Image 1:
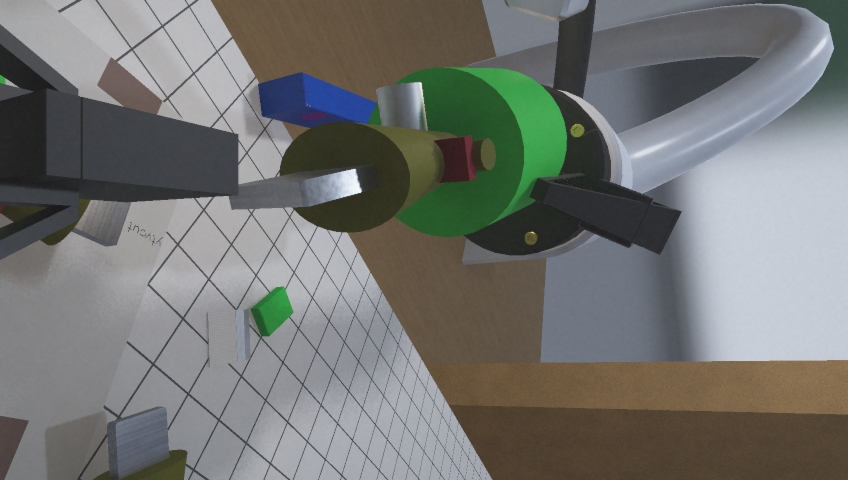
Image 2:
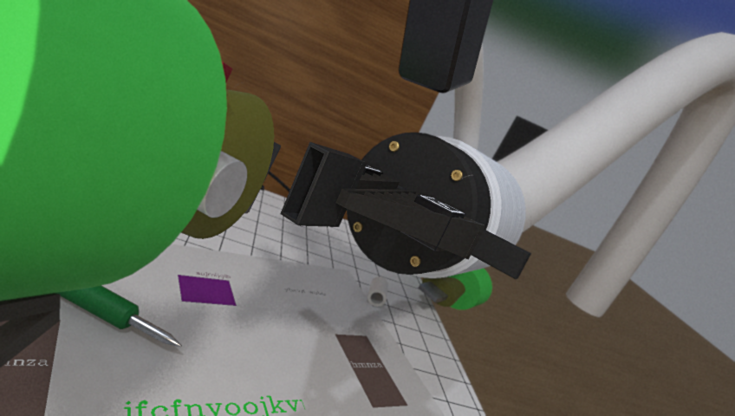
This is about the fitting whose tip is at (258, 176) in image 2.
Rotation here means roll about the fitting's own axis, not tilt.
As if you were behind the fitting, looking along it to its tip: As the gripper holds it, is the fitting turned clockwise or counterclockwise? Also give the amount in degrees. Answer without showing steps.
26 deg clockwise

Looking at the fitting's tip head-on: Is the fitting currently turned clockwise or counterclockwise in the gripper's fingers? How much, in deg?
26 deg counterclockwise

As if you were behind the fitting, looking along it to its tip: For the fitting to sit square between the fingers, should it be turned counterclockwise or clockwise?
Counterclockwise
